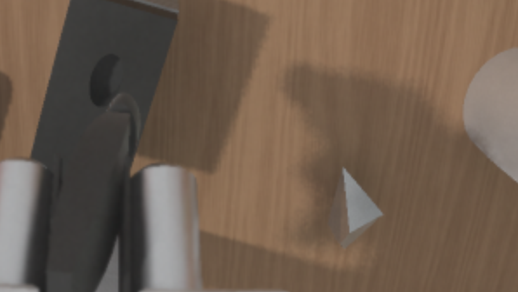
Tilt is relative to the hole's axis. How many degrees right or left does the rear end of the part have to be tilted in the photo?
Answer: 6° right.

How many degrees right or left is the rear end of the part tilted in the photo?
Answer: 6° left.

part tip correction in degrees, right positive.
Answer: -6

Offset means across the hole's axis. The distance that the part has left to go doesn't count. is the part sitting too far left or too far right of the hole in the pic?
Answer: too far right

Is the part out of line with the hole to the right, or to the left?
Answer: right

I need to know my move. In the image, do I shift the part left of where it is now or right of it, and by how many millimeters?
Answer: Left of it, 5.5 mm

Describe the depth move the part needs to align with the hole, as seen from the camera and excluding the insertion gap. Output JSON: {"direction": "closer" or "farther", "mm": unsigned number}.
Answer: {"direction": "farther", "mm": 1.3}

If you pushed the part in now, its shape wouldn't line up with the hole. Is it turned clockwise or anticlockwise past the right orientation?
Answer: It's turned anticlockwise past it.
